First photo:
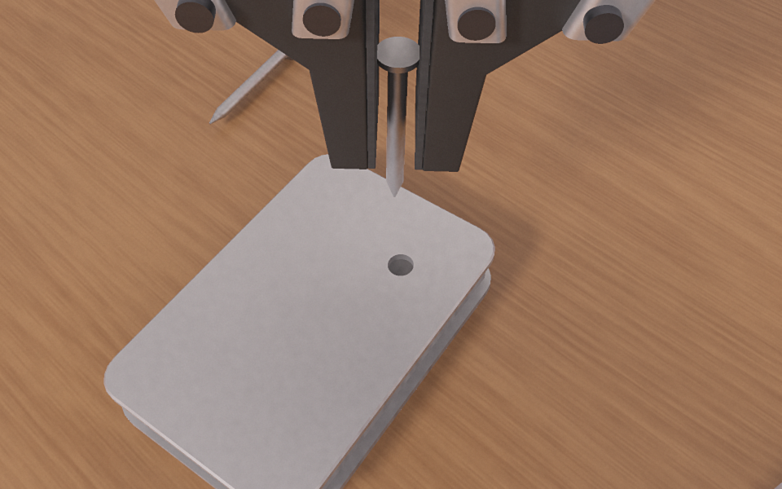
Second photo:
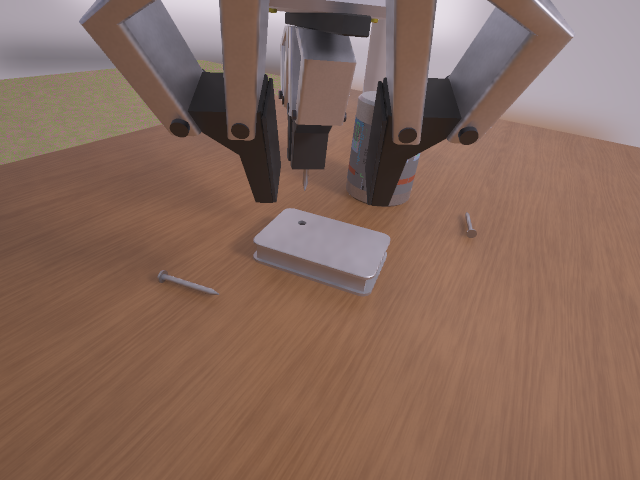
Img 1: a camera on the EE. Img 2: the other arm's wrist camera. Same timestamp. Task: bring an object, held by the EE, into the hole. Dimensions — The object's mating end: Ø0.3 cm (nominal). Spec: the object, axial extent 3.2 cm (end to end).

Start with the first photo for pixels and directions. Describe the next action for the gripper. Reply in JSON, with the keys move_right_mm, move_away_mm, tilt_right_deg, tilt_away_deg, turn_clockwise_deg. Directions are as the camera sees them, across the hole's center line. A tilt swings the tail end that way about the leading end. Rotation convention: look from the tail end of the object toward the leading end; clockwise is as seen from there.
{"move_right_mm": 0.7, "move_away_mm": -0.1, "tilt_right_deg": -2, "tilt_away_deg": 0, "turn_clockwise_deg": 0}
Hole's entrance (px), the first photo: [400, 265]
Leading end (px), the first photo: [394, 196]
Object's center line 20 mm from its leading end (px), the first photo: [396, 114]
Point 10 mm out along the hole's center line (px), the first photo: [399, 235]
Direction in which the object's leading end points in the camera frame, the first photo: [-0.01, 0.58, 0.82]
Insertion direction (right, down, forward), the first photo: [0.03, 0.58, 0.82]
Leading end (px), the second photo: [304, 190]
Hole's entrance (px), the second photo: [302, 222]
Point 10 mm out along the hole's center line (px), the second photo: [303, 208]
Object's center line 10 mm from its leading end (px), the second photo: [305, 173]
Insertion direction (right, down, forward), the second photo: [-0.09, 0.83, 0.54]
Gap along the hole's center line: 21.6 mm
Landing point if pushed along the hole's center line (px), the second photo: [302, 223]
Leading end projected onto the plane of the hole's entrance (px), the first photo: [397, 264]
